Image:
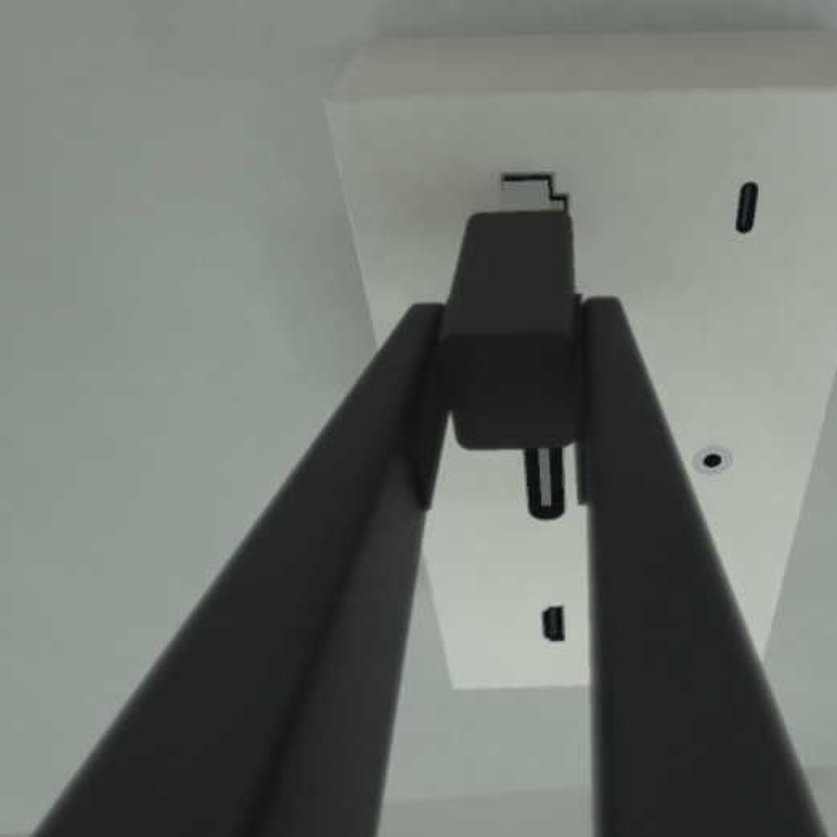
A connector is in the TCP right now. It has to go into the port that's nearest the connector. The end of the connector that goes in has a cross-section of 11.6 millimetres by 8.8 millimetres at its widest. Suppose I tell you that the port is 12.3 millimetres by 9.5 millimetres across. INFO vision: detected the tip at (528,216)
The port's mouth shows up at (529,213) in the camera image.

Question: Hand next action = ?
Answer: It's lined up and straight, so push it straight in.

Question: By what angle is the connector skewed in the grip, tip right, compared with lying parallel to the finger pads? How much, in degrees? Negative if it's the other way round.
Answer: 0
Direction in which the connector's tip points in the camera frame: [-0.01, -0.62, 0.78]
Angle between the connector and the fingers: 0 degrees
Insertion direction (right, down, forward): [-0.03, -0.61, 0.79]
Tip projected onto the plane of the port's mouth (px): (528,212)
